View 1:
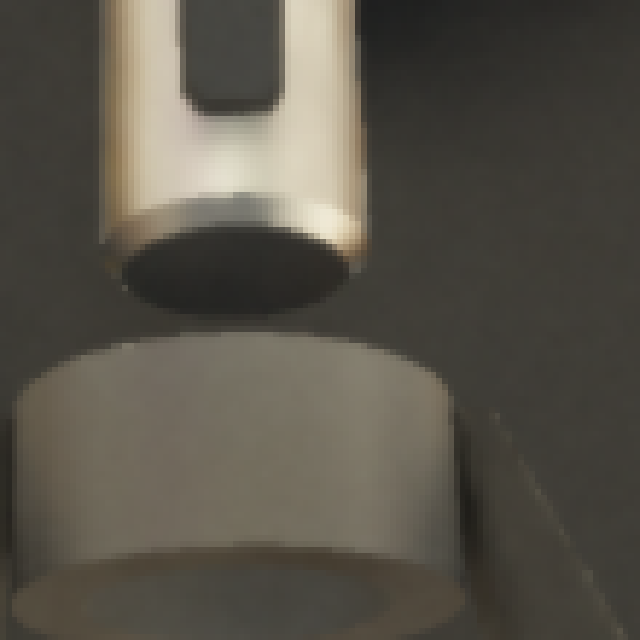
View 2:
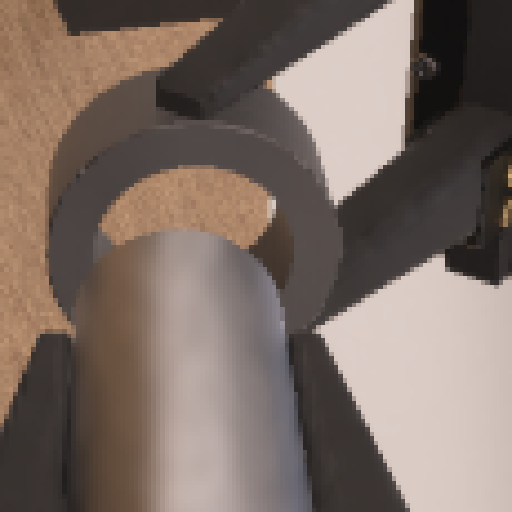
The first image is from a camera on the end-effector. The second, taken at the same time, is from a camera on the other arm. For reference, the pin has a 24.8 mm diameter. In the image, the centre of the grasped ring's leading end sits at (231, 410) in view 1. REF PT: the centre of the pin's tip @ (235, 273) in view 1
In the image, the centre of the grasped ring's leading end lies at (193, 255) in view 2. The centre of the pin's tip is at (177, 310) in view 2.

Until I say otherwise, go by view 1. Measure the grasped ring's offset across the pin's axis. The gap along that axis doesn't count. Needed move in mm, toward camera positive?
-2.5 mm
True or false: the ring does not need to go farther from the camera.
False
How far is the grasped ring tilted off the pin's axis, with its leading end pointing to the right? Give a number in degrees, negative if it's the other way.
0
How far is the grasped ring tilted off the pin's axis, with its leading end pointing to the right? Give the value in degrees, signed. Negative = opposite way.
0
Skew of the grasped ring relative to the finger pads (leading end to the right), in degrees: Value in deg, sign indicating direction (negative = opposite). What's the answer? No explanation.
0
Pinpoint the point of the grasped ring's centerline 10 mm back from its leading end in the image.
(234, 521)
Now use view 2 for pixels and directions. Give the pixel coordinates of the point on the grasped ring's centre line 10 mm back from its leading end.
(188, 217)
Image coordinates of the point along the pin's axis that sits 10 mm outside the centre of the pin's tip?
(175, 267)
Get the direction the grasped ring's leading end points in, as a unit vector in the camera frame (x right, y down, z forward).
[0.03, 0.42, -0.91]
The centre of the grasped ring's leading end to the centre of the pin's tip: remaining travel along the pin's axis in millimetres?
14.3 mm
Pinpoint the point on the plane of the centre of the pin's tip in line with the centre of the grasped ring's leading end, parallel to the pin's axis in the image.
(197, 316)
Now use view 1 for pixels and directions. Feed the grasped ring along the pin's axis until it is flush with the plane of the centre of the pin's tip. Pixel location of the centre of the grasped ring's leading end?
(226, 261)
